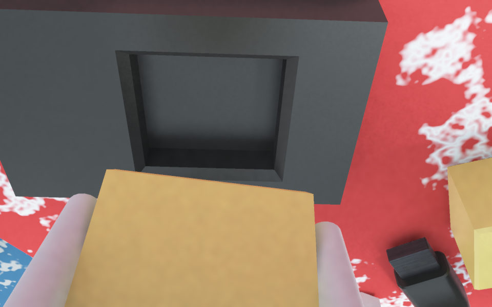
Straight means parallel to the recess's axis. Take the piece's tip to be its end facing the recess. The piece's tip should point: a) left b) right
a
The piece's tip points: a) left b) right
b
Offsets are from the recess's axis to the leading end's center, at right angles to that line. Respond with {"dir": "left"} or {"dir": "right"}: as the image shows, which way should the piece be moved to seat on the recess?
{"dir": "left"}
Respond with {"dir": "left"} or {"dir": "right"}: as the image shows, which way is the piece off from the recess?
{"dir": "right"}
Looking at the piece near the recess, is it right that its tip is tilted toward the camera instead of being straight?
Yes
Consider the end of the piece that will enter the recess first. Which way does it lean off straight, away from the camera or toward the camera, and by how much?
Toward the camera, 6°
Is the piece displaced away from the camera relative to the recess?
No
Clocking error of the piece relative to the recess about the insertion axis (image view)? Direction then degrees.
CW 5 deg
